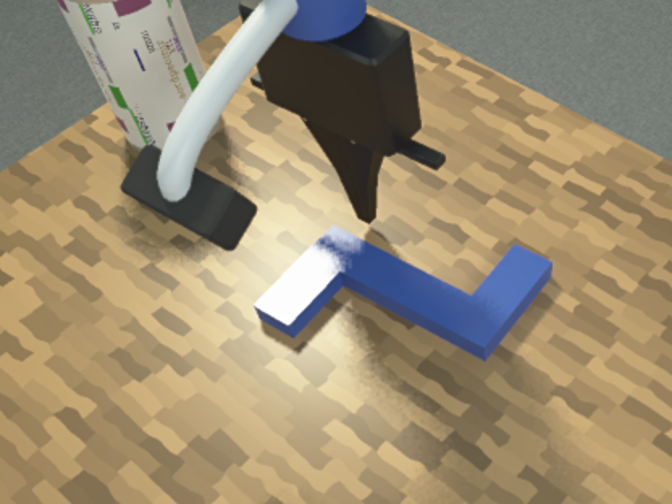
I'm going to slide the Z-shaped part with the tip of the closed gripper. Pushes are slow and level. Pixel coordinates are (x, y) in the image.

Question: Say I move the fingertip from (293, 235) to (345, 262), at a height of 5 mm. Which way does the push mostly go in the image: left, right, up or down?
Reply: right

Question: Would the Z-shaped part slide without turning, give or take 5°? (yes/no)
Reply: yes
